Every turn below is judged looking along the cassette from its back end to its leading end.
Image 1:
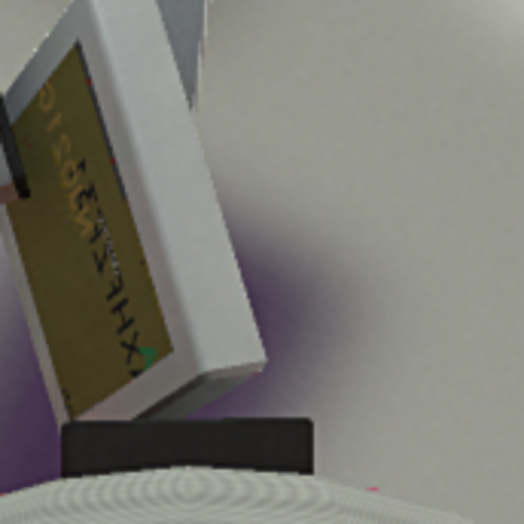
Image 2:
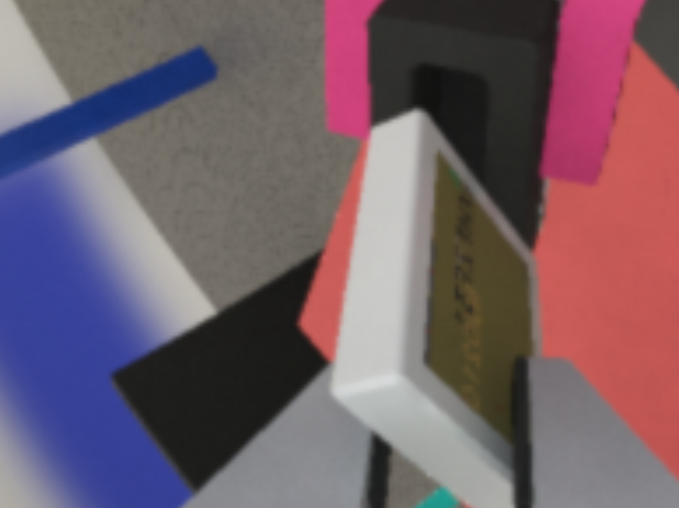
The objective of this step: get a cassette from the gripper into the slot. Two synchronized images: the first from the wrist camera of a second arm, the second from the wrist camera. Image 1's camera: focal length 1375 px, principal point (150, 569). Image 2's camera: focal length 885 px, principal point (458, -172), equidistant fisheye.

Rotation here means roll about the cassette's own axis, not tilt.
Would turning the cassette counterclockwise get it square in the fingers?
No
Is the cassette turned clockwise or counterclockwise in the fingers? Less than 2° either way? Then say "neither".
Counterclockwise
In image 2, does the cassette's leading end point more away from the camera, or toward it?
Away
